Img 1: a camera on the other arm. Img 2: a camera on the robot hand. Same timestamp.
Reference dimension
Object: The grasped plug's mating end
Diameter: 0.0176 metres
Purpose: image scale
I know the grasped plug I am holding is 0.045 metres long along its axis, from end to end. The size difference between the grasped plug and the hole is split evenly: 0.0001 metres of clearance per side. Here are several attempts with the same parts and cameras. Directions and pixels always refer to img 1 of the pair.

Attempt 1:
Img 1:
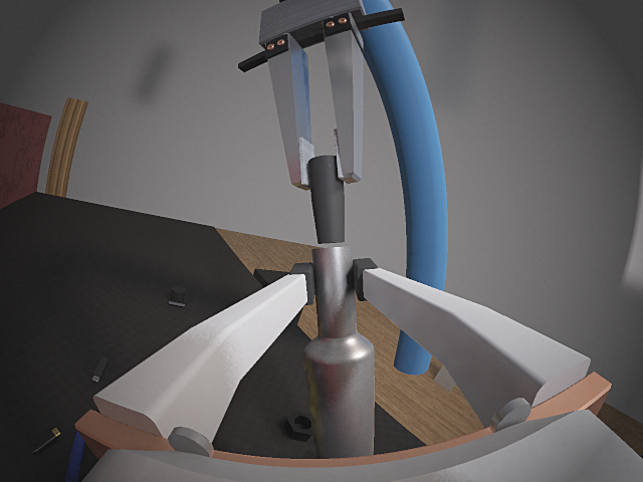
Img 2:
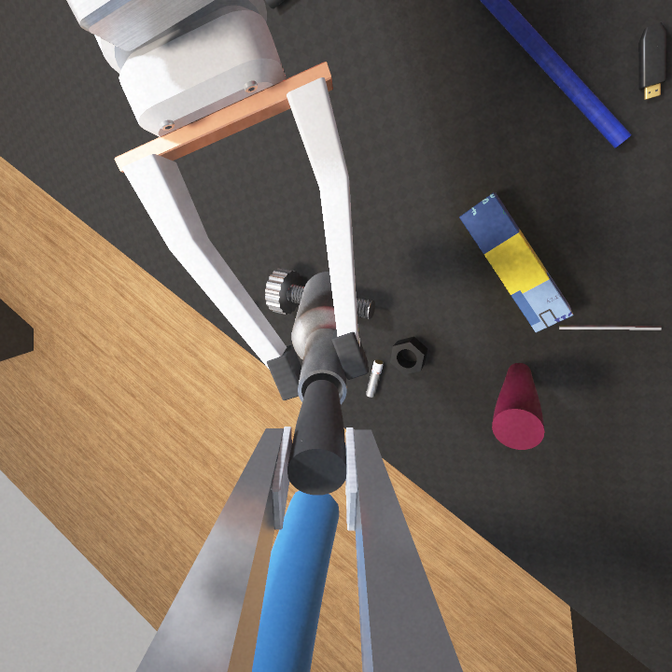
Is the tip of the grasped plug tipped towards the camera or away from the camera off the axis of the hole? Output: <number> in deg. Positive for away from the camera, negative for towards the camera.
0
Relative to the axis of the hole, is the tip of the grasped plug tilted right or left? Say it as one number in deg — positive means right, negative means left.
0
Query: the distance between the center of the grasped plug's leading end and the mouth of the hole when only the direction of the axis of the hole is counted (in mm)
2.4 mm

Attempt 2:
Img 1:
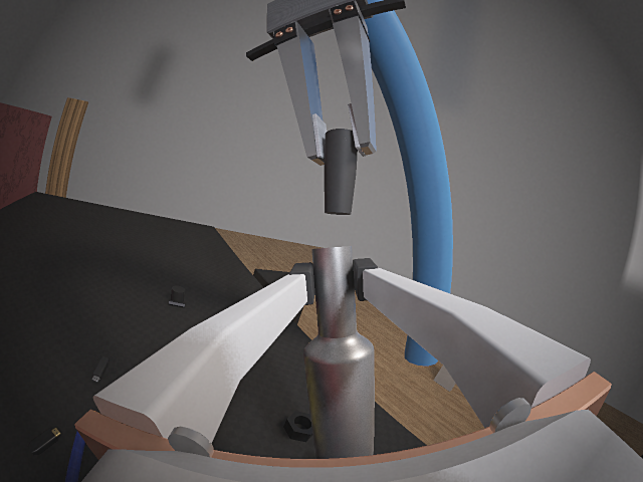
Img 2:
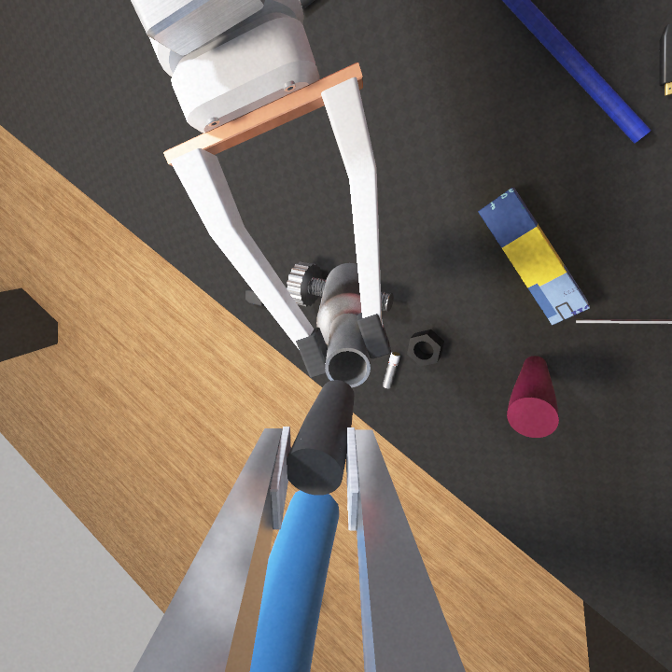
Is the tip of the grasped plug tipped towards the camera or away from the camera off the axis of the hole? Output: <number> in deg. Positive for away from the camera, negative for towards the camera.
2
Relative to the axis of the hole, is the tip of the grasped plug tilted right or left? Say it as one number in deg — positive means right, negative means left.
-8
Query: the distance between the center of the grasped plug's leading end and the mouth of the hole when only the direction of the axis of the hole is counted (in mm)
17.8 mm

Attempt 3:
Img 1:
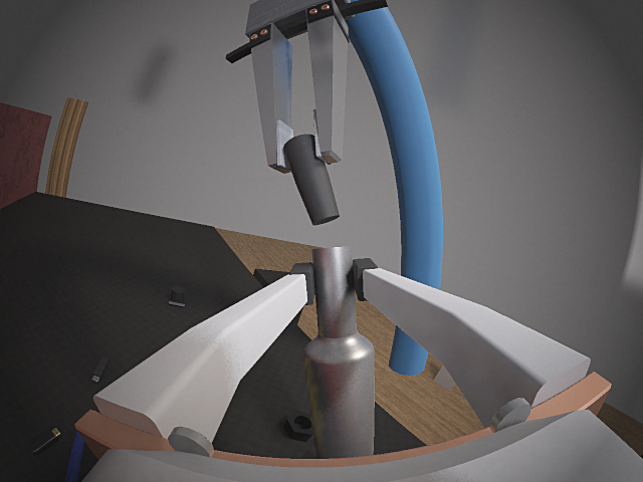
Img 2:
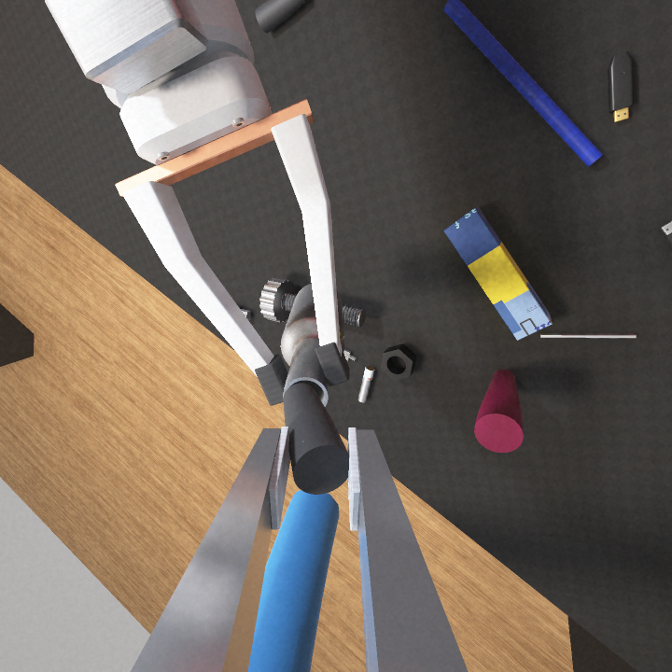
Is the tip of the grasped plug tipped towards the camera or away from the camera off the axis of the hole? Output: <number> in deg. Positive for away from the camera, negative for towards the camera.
-4
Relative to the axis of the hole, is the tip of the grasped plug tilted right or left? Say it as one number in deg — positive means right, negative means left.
14
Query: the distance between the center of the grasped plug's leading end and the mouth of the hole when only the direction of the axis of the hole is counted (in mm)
13.6 mm

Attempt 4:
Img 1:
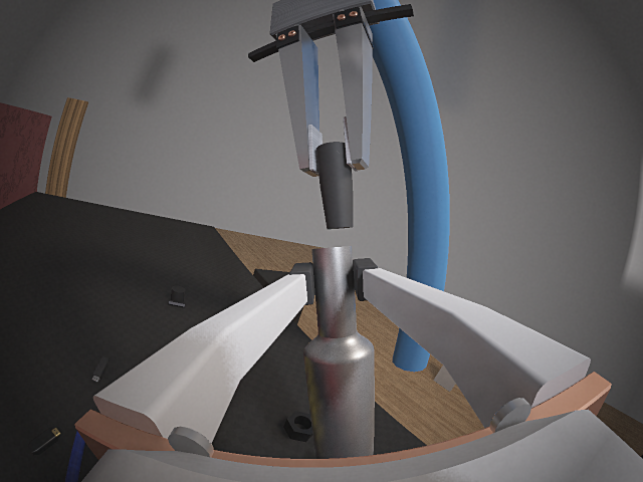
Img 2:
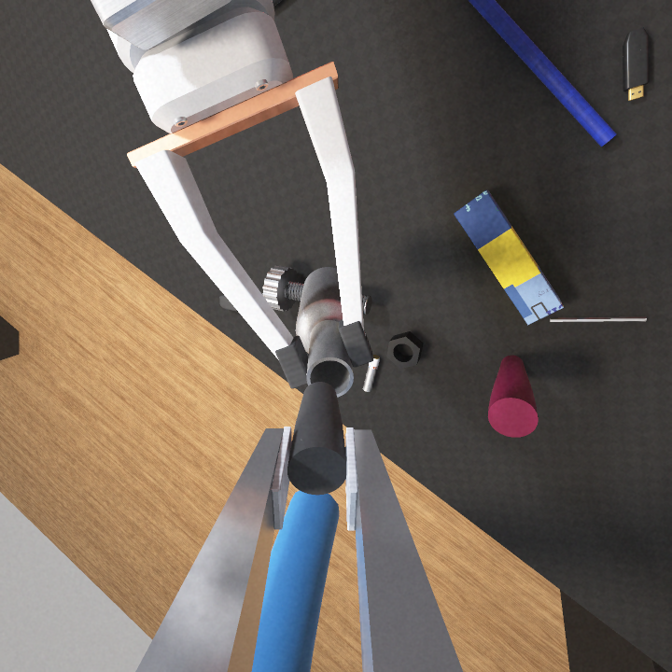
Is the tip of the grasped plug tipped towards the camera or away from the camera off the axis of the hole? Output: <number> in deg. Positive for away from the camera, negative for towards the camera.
2
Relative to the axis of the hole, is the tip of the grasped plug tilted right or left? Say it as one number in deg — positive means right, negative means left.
0
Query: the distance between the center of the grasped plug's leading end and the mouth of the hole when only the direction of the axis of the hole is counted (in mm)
10.0 mm

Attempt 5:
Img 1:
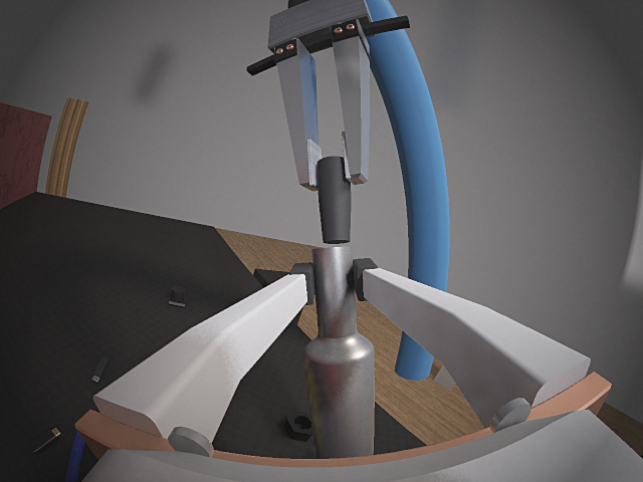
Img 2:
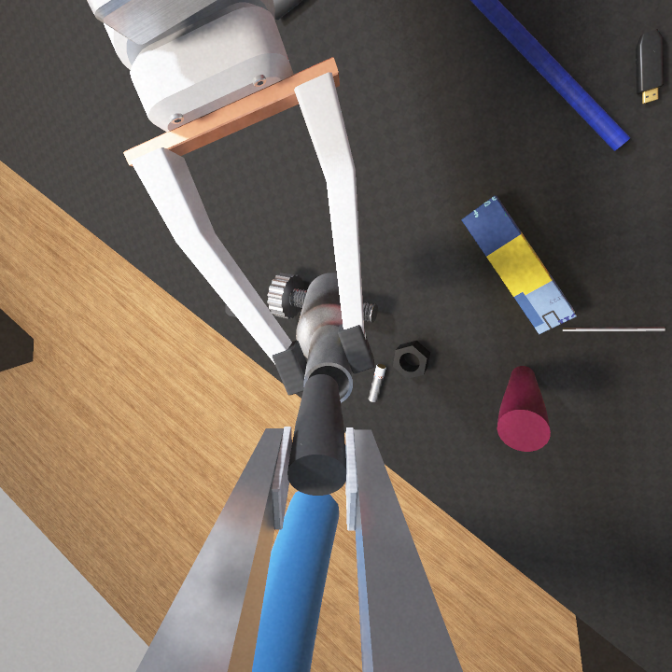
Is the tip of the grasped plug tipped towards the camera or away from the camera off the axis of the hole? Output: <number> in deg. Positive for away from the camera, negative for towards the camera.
-7
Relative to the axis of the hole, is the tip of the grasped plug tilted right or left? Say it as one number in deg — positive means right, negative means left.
-2
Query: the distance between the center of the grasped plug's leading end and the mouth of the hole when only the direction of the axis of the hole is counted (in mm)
2.7 mm
